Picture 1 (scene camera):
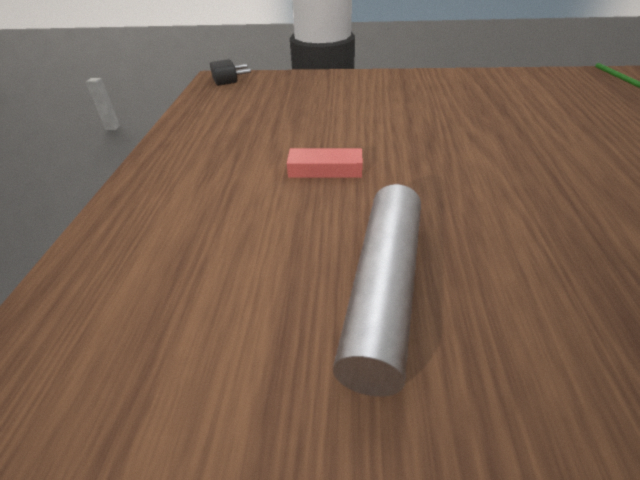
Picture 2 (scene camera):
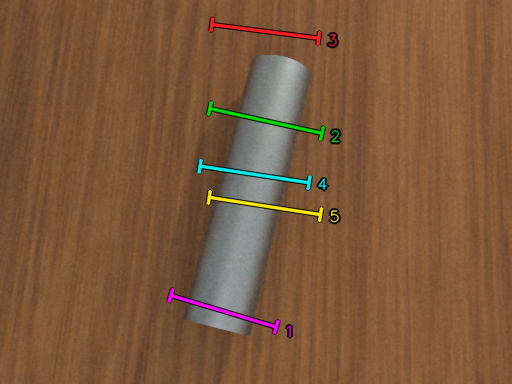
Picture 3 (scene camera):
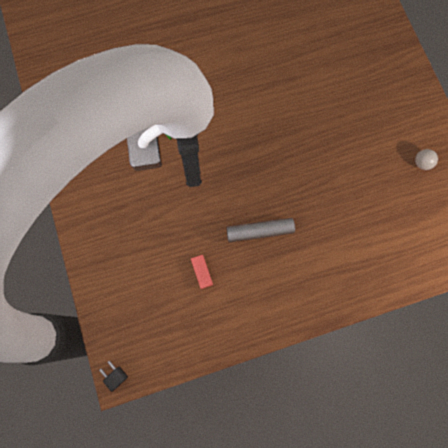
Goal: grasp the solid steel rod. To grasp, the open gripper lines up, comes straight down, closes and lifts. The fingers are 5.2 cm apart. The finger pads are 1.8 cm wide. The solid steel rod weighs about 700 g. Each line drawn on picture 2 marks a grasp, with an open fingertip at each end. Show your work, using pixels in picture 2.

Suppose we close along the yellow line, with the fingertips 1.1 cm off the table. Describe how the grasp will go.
Open fingertips: [209, 197] and [320, 214]
Way in: clear.
The fingers overlap it by 1.9 cm from their tips.
Width at the pads: 3.0 cm
Once gripped, the pads press on it head-on.
Weight: about 700 g
Center of mass: [250, 191], 0.5 cm horizontally from the middle of where it's gripped
The pads can hold that.
Answer: It's held firmly, and lifts cleanly.
